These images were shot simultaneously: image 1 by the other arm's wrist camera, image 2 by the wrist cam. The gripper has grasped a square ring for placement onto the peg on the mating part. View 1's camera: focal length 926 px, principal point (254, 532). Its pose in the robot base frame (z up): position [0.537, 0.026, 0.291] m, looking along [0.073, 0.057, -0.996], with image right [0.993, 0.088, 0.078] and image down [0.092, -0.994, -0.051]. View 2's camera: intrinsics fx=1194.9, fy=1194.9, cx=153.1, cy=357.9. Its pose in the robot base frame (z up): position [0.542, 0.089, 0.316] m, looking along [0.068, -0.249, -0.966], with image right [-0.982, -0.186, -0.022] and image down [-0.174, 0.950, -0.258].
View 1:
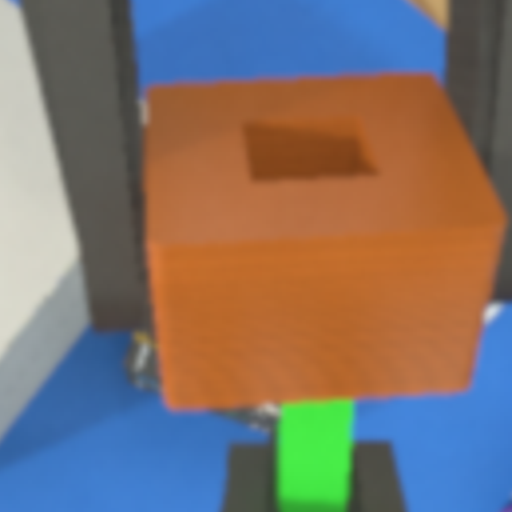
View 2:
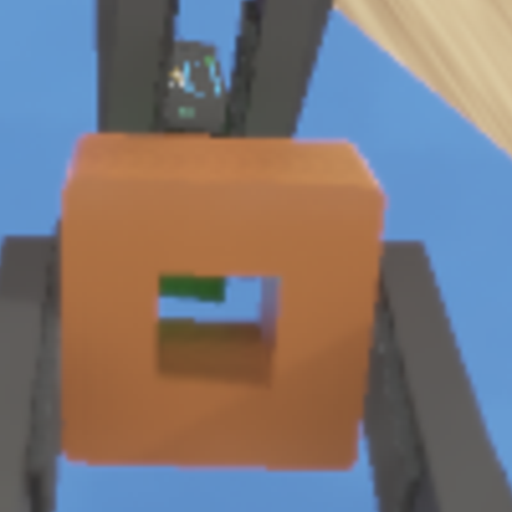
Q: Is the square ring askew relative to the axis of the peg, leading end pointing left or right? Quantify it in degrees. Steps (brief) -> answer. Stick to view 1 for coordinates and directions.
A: Leading end at (302, 311)
10 mm back along its center line: (305, 211)
If it were straight, that would be at (305, 210)
The difference has a component of 0.9 px right
At about 11.86 px/mm, that's 0.9 / 11.86 = 0.1 mm
Its rear end leans asin(0.1 / 10) = 1° that way, so its leading end points left
=> 1° left
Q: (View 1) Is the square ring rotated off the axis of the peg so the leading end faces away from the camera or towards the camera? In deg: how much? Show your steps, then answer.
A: If it were straight, the square ring would be seen about 55° from end-on
It's seen about 55° from end-on
Its rear end leans 55 - 55 = 0°
=> 0°
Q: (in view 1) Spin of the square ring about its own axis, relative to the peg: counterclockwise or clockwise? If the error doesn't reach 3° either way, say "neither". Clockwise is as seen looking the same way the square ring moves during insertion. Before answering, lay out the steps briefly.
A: Across its leading end, its midline runs from (162, 319) to (441, 302)
Matched to the peg, that would run from (162, 310) to (443, 311)
So it's rolled about 6° counterclockwise
=> Counterclockwise
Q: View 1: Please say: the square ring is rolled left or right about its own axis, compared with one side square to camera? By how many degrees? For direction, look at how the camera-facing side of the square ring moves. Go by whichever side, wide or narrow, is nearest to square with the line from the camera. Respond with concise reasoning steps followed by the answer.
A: Across its leading end, its midline runs from (162, 319) to (441, 302)
Square to the camera, that would run from (163, 308) to (443, 314)
So it's rolled about 8° right
=> 8° right
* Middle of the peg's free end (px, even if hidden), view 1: (319, 313)
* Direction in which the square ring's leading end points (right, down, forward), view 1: [0.01, 0.66, 0.75]
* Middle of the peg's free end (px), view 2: (193, 268)
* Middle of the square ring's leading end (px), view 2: (209, 270)
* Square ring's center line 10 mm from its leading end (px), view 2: (214, 308)
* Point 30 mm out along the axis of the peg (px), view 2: (206, 409)
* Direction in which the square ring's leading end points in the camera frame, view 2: [0.00, -0.40, 0.92]
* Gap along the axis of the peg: 0.4 mm
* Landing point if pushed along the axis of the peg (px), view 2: (209, 269)
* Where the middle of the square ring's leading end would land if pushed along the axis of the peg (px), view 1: (302, 314)
